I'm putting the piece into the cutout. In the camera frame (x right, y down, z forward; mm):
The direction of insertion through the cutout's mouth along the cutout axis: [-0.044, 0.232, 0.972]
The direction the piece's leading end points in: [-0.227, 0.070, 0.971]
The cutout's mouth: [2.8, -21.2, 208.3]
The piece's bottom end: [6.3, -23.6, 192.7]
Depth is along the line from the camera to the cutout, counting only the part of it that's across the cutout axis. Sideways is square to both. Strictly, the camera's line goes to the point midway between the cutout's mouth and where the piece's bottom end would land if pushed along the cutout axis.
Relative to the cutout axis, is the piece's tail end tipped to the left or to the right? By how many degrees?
12 degrees right
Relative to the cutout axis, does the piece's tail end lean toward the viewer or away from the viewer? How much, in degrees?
7 degrees toward
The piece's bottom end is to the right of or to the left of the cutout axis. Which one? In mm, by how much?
3.0 mm right
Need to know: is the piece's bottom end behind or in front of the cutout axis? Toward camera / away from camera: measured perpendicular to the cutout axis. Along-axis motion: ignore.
in front
